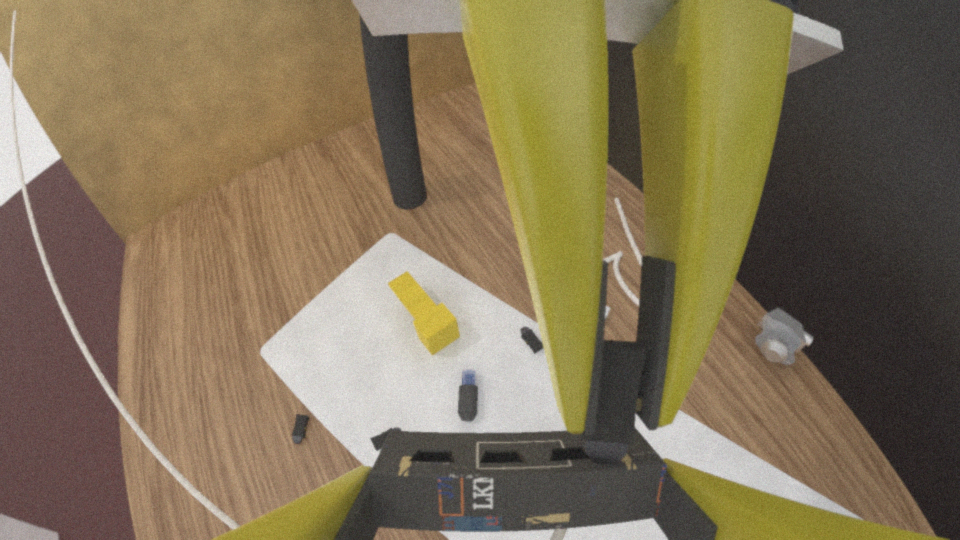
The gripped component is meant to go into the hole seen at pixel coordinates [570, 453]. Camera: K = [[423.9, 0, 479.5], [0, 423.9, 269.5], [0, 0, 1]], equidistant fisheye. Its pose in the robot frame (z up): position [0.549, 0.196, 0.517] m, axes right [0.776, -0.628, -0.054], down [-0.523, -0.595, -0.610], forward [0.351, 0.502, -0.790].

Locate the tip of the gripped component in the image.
[604, 460]

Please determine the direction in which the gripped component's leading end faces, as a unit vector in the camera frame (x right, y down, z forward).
[-0.01, 0.99, 0.12]

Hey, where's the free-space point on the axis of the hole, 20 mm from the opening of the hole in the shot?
[575, 376]

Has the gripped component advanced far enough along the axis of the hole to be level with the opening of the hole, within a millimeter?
Yes

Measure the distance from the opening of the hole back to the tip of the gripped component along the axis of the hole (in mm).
0 mm

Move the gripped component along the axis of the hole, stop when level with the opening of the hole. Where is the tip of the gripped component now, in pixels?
[604, 462]

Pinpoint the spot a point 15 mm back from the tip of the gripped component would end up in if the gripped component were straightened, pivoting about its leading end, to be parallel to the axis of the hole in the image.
[610, 401]

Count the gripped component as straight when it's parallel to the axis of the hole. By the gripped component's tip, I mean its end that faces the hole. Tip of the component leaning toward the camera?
No

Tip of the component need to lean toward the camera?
Yes

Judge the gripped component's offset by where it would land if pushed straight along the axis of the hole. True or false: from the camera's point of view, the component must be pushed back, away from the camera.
True

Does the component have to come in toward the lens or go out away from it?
out

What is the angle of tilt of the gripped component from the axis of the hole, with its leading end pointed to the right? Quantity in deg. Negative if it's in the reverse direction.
-2

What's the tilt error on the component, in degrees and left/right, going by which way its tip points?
2° left

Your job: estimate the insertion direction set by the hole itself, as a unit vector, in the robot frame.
[-0.50, -0.57, -0.65]

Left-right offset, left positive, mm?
-8 mm

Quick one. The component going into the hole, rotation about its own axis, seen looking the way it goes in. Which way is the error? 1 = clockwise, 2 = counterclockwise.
1

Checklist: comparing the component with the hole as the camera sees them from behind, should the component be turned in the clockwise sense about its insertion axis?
No
